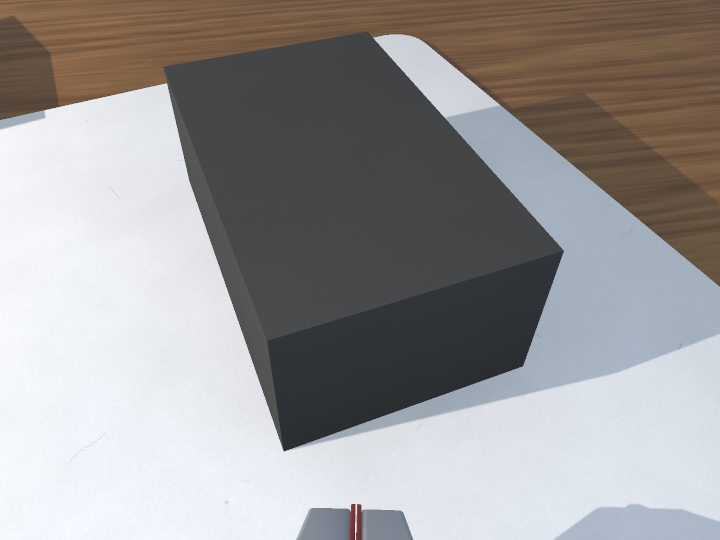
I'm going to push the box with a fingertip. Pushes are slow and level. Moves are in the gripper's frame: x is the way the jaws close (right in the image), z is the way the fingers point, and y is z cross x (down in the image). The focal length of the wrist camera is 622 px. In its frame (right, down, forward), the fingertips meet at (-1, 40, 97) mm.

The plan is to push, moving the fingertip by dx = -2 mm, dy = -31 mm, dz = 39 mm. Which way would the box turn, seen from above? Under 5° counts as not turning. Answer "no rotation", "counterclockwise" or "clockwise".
no rotation

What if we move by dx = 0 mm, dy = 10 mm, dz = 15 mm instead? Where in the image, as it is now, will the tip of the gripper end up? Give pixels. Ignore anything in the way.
(355, 536)
